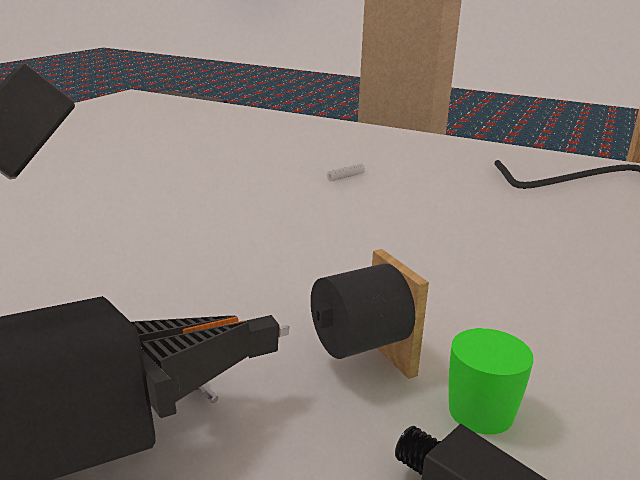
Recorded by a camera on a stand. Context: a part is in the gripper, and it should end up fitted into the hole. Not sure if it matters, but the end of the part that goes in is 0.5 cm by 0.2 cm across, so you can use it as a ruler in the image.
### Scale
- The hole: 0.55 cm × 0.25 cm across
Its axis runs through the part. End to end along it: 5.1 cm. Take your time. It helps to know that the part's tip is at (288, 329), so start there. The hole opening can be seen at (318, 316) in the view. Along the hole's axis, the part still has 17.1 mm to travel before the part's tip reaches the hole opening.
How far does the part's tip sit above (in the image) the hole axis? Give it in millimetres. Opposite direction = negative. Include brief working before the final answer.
Tip at (288, 329), hole at (318, 316)
Gap along the axis ≈ 17.1 mm
Pushed straight in, it lands at (320, 321)
Its miss has a component of 5.0 px toward the bottom of the picture
Scale that way ≈ 2.09 px/mm
Offset = 5.0 / 2.09 = 2.4 mm
So: -2.4
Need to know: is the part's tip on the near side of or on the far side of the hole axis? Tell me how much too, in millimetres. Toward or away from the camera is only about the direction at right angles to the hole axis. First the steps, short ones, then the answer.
Tip at (288, 329), hole at (318, 316)
Gap along the axis ≈ 17.1 mm
Pushed straight in, it lands at (320, 321)
Its miss has a component of 1.0 px to the near side
Scale that way ≈ 0.86 px/mm
Offset = 1.0 / 0.86 = 1.2 mm
So: near side, 1.2 mm
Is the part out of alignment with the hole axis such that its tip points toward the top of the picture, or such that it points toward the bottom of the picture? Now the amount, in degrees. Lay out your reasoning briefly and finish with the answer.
Tip at (288, 329)
10 mm back along its center line: (268, 334)
If it were straight, that would be at (268, 335)
The difference has a component of 0.6 px toward the top of the picture
At about 2.18 px/mm, that's 0.6 / 2.18 = 0.3 mm
Its tail end leans asin(0.3 / 10) = 2° that way, so its tip points toward the bottom of the picture
So: down, 2 deg
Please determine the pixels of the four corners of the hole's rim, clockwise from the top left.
(317, 310), (319, 313), (319, 322), (316, 320)
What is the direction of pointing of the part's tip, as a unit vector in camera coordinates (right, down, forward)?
[0.88, -0.15, 0.46]
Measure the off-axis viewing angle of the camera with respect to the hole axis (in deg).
66 deg
